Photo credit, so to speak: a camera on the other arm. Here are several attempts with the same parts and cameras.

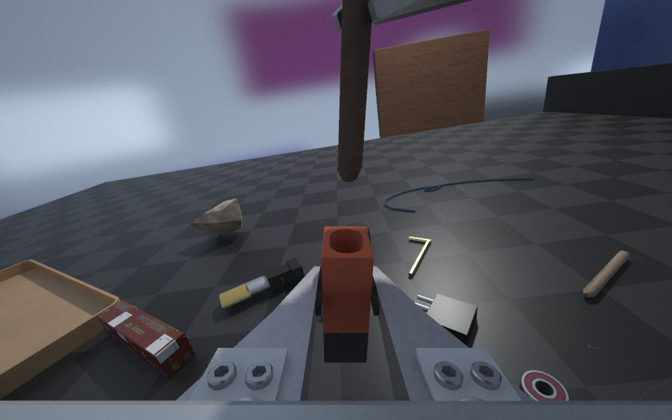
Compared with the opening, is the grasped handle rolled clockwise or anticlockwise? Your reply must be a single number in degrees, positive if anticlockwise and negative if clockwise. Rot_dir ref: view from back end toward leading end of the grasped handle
-25.2
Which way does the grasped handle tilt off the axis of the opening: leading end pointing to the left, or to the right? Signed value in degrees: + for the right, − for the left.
-1.5
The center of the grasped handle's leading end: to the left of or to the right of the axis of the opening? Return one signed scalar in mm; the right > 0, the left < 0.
1
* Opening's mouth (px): (346, 240)

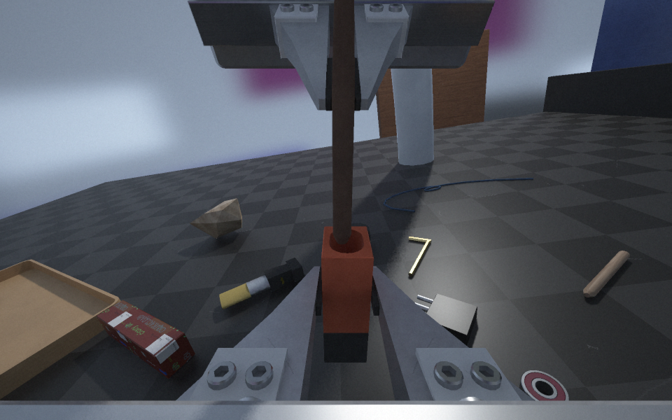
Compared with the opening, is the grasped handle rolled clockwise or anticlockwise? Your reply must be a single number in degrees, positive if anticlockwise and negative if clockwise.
0.0
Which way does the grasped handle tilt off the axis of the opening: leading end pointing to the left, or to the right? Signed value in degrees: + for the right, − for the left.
0.0
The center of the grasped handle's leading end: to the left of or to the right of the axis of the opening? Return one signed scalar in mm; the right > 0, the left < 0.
-2
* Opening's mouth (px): (346, 240)

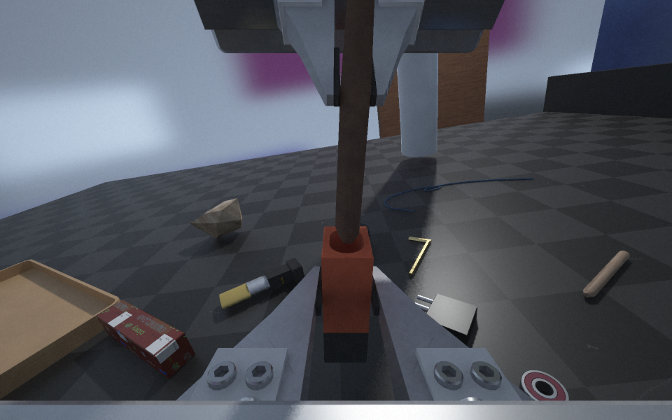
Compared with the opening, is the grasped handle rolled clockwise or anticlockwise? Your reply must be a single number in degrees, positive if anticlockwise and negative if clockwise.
23.6
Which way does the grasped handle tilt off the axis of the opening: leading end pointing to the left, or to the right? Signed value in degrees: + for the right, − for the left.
-2.1
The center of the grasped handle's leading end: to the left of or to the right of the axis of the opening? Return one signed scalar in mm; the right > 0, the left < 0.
0
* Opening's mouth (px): (346, 240)

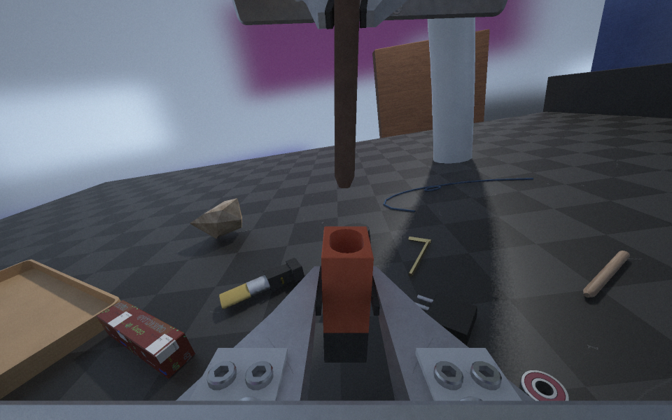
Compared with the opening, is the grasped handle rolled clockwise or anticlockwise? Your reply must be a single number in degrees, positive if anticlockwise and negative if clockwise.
0.0
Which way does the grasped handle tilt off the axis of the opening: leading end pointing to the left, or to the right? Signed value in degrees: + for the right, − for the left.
-0.1
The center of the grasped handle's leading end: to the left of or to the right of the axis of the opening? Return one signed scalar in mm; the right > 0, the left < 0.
-1
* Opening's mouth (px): (346, 240)

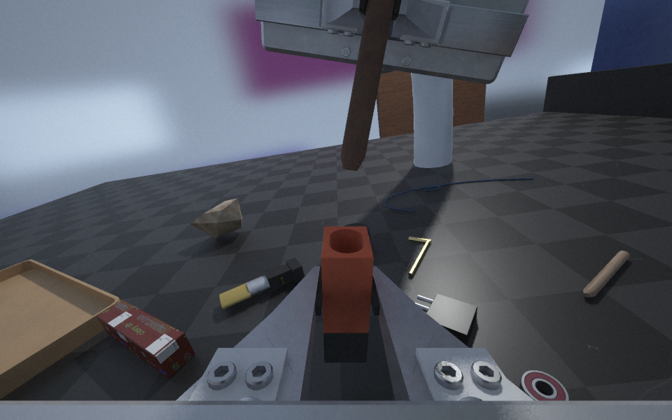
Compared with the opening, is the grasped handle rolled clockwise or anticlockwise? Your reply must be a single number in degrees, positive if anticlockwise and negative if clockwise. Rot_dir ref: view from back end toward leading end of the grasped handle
6.8
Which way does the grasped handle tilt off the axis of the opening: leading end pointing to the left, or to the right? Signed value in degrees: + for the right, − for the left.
-9.4
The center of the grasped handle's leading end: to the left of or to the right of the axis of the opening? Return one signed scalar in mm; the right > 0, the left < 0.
1
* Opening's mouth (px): (346, 240)

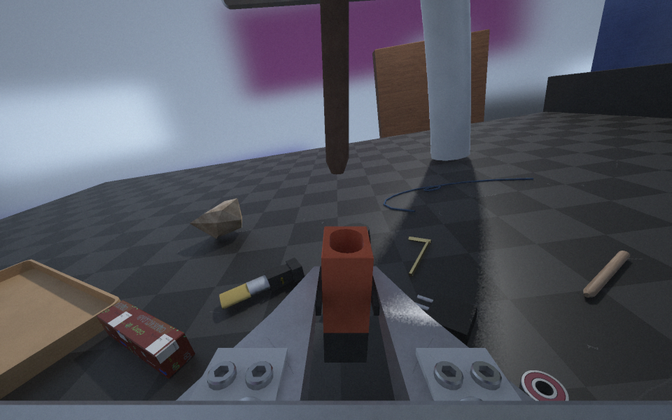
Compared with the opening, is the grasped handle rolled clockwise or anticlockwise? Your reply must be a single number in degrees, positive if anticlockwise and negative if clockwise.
-7.1
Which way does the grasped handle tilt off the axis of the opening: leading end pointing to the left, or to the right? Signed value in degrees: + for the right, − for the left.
1.2
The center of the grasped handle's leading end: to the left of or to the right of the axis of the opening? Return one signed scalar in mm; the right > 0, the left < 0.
-3
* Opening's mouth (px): (346, 240)

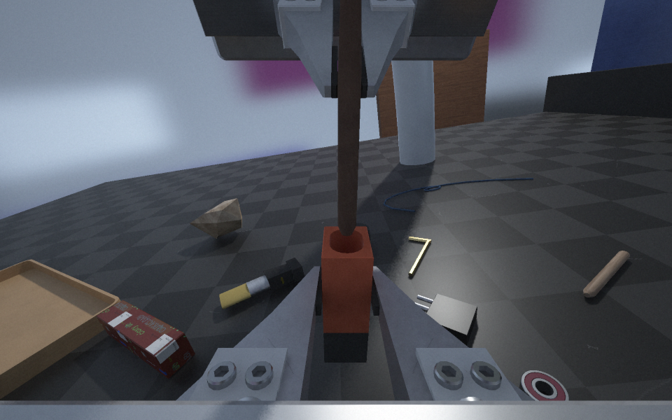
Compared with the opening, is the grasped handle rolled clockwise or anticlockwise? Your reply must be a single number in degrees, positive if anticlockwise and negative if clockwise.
0.0
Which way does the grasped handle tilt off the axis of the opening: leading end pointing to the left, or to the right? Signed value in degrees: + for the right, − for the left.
0.0
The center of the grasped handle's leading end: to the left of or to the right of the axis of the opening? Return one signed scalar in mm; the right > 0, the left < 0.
0
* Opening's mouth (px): (346, 240)

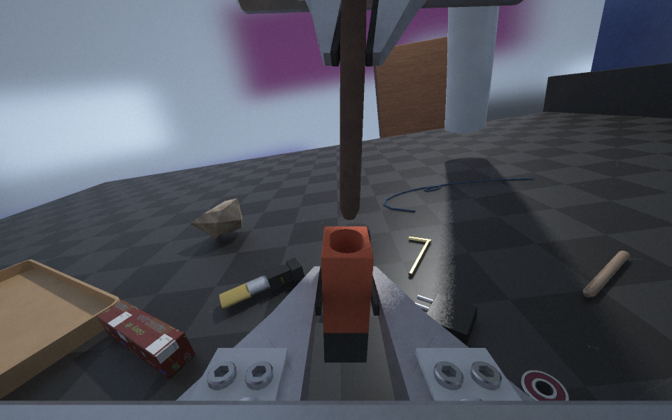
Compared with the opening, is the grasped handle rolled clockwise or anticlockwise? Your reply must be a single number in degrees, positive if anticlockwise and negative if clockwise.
0.0
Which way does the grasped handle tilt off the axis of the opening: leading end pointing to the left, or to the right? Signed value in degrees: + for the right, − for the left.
0.0
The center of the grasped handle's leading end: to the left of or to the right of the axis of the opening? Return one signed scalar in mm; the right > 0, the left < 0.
1
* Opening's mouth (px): (346, 240)
